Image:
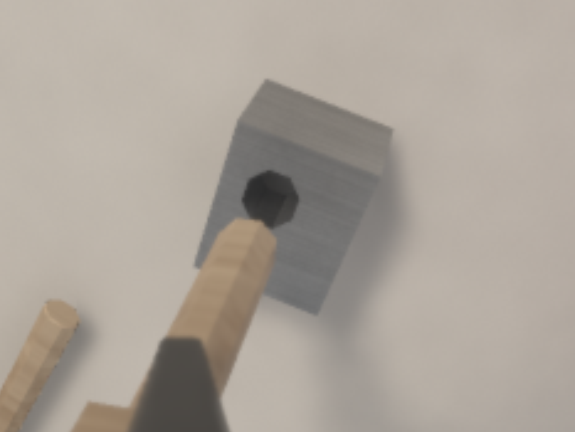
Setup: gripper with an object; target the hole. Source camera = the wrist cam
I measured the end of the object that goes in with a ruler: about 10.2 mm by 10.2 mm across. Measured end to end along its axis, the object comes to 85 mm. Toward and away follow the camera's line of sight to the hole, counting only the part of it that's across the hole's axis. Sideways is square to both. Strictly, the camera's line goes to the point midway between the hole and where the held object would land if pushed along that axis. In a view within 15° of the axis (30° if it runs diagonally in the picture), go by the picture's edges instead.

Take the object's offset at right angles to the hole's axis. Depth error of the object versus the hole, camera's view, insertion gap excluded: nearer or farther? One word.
nearer
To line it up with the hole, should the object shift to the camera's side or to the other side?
the other side
